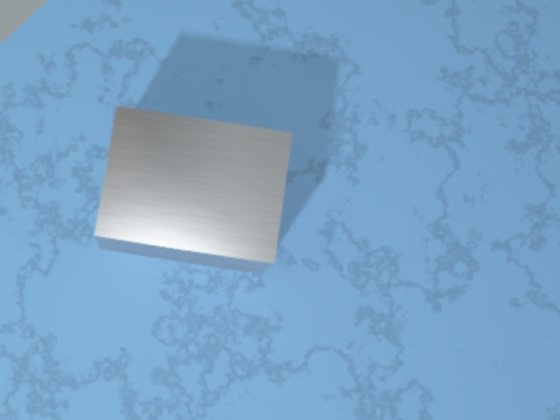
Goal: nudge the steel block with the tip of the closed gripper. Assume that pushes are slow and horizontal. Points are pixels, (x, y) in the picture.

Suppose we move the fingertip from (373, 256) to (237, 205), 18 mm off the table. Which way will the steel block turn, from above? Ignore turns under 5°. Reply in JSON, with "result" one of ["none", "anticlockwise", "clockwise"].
{"result": "none"}
